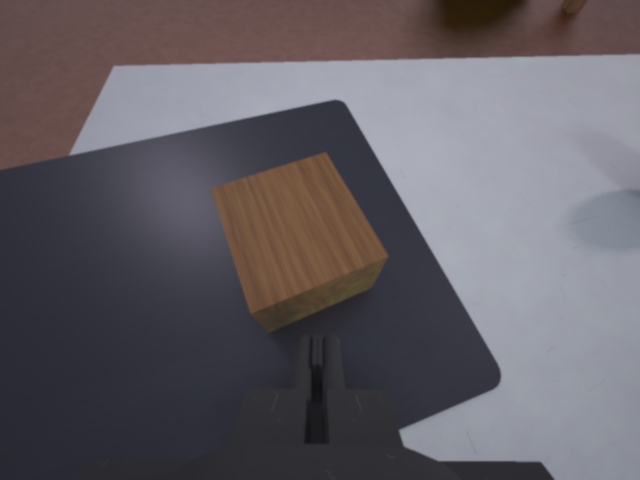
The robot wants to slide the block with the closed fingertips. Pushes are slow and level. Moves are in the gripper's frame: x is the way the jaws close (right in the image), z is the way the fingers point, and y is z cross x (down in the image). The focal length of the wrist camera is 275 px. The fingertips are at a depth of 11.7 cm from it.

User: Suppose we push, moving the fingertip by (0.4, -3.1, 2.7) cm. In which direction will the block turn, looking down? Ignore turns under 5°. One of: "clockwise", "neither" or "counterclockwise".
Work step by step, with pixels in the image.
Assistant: The push goes from (317, 349) to (326, 260).
In the image, it goes mostly up.
The center of mass is at (297, 241).
The push's line passes right of the center of mass.
Pushing up, right of the center of mass, turns it counterclockwise.
Answer: counterclockwise

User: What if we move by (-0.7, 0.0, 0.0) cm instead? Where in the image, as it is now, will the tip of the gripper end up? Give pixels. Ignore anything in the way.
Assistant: (299, 349)

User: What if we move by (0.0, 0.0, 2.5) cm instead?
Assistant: (317, 319)

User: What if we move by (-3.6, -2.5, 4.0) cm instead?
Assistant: (251, 263)

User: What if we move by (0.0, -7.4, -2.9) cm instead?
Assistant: (319, 167)
